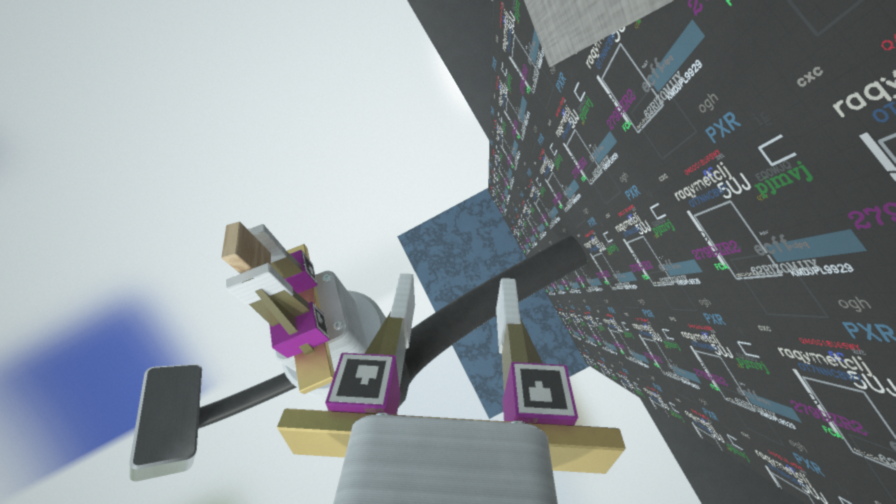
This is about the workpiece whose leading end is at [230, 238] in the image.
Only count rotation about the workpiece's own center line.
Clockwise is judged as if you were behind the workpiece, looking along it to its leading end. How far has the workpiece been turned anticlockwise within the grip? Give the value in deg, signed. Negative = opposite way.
+8
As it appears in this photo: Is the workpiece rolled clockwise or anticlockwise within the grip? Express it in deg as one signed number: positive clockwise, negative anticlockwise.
+8
